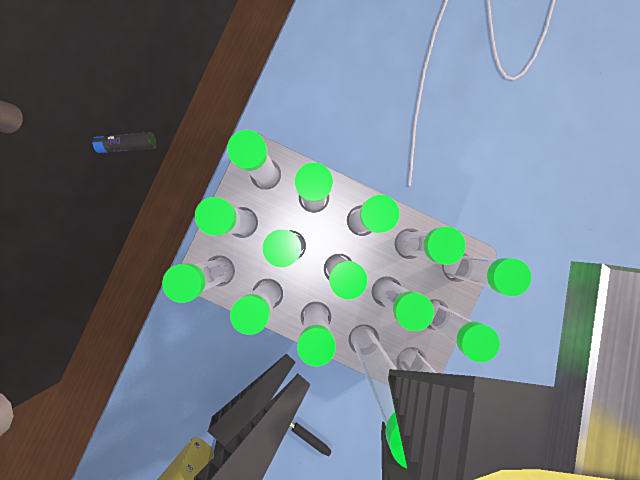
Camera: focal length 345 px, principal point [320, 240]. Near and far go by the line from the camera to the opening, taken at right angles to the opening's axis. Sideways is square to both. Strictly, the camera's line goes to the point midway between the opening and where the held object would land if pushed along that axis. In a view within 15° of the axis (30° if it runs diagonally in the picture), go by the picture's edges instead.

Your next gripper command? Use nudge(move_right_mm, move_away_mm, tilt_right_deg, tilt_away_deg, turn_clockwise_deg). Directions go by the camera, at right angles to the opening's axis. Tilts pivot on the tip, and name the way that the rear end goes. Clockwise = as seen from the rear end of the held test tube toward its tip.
nudge(0.2, 0.1, -1, 0, 0)
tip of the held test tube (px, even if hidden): [363, 339]
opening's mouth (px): [363, 339]
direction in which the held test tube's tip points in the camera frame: [-0.03, 0.00, 1.00]
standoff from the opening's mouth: 0.2 mm
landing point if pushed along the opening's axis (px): [363, 339]
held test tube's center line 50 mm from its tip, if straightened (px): [379, 371]
